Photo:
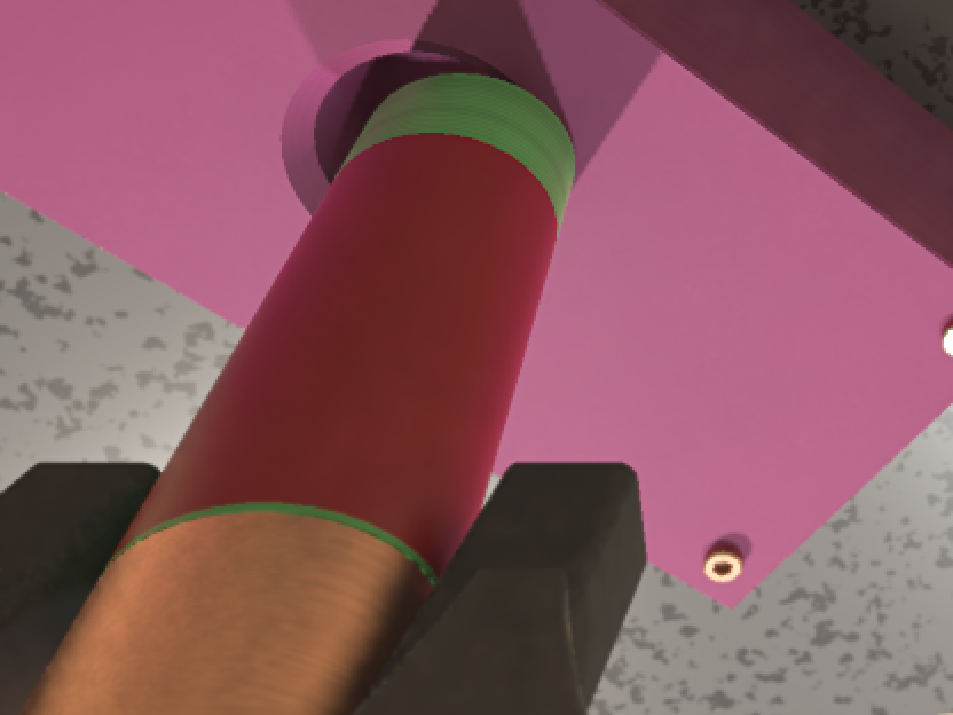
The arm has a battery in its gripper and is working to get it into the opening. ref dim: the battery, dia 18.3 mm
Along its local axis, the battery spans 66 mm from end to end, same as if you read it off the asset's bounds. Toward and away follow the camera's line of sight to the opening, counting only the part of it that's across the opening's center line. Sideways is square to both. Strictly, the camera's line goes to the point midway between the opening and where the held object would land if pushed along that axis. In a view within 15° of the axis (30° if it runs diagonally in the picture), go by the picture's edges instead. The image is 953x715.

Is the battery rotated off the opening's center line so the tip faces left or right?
left
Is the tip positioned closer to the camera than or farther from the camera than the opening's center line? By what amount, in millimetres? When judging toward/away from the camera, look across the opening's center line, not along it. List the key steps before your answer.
Tip at [471, 158], opening at [420, 158]
Gap along the axis ≈ 1.0 mm
Pushed straight in, it lands at [474, 153]
Its miss has a component of 30.6 px closer to the camera
Scale that way ≈ 9.6 px/mm
Offset = 30.6 / 9.6 = 3.2 mm
Final answer: closer, 3.2 mm
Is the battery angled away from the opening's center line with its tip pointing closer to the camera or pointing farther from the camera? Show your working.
Tip at [471, 158]
50 mm back along its center line: [265, 645]
If it were straight, that would be at [196, 592]
The difference has a component of 30.0 px farther from the camera
At about 14.39 px/mm, that's 30.0 / 14.39 = 2.1 mm
Its tail end leans asin(2.1 / 50) = 2° that way, so its tip points closer to the camera
Final answer: closer
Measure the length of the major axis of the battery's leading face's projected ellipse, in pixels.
214 px
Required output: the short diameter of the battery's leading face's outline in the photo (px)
165 px
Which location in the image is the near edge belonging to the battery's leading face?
[521, 86]
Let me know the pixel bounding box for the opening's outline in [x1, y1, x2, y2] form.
[305, 60, 532, 250]
